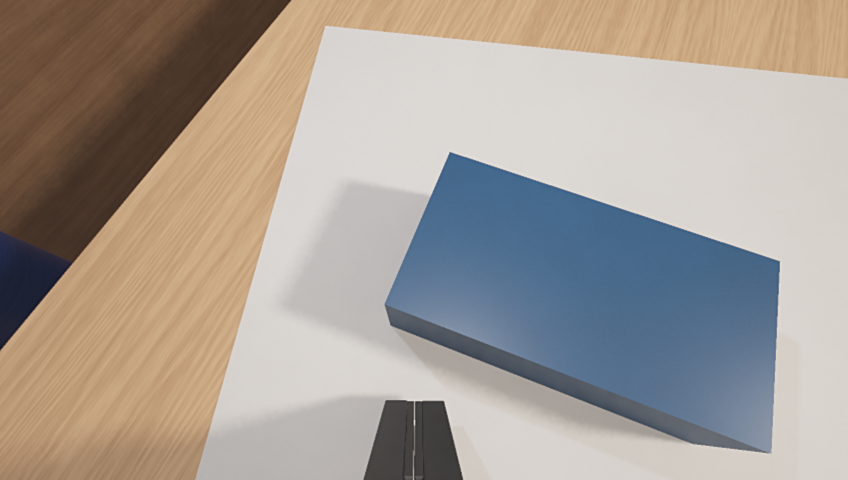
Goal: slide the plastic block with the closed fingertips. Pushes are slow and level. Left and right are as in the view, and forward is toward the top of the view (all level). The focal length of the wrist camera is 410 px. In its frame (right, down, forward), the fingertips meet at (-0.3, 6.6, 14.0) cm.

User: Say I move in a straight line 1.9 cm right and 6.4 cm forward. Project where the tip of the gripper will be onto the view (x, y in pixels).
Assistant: (462, 257)

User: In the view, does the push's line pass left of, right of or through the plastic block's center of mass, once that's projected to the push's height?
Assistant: Left of it

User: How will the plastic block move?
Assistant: It slides, and turns clockwise by about 35° (seen from above).
